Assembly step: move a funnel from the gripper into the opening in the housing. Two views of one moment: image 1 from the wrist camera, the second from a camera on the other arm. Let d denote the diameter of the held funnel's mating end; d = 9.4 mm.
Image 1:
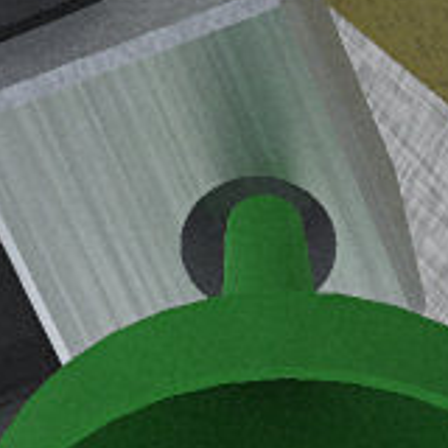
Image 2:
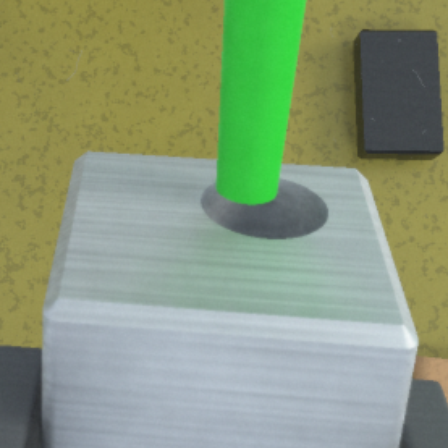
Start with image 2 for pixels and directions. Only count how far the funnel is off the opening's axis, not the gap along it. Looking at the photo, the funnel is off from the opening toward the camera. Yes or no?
No
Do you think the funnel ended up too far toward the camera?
No
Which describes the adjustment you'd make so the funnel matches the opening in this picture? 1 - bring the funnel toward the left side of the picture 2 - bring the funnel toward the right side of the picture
2
